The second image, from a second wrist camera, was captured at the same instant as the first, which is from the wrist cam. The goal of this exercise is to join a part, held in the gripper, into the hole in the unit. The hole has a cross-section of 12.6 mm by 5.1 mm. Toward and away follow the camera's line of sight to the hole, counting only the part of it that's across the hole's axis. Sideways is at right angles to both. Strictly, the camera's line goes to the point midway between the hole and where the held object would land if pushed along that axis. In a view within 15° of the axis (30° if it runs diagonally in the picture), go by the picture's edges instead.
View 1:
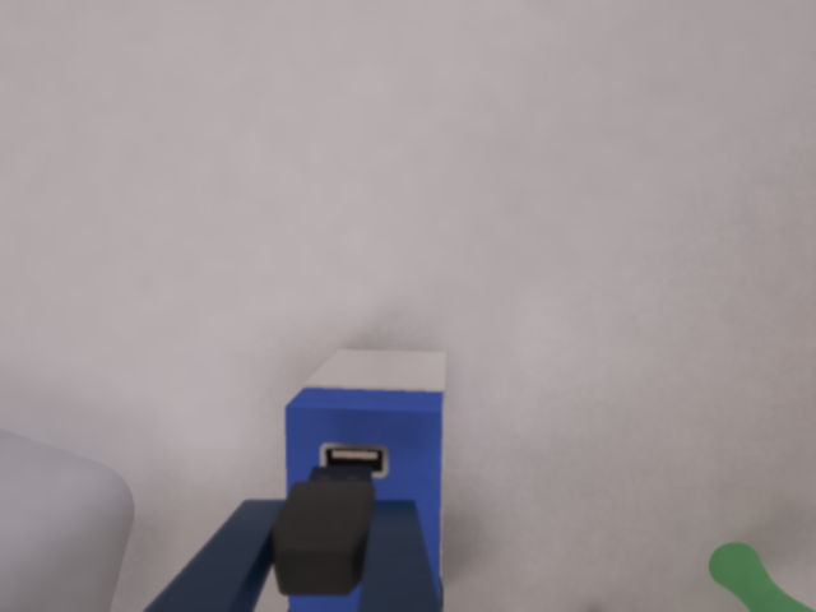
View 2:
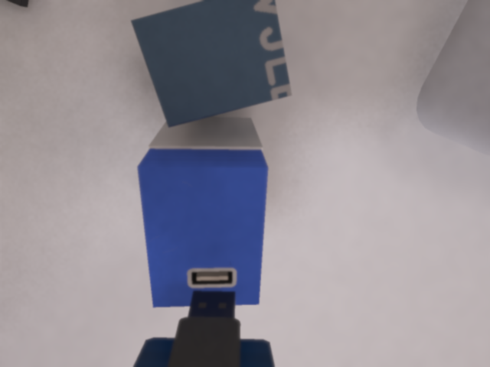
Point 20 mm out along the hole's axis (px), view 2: (210, 331)
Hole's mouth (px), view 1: (354, 460)
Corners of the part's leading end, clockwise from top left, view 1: (312, 465), (372, 465), (372, 486), (313, 486)
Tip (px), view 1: (342, 475)
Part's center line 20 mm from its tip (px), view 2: (206, 360)
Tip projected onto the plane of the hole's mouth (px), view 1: (350, 459)
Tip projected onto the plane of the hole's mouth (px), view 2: (215, 277)

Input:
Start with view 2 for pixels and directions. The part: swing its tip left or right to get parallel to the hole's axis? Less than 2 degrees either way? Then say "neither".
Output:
Left

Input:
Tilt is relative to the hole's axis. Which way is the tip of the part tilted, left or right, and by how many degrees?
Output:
Right, 4.0 degrees

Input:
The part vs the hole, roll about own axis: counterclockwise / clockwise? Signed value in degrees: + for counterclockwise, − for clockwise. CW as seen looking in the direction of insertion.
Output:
0.5
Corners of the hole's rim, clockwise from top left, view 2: (191, 271), (232, 270), (232, 283), (191, 284)
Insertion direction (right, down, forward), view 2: [-0.07, -0.40, 0.91]
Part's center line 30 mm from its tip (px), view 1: (316, 568)
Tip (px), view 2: (214, 296)
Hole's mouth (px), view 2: (212, 277)
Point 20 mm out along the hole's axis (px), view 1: (334, 505)
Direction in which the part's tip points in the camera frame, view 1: [0.01, -0.13, 0.99]
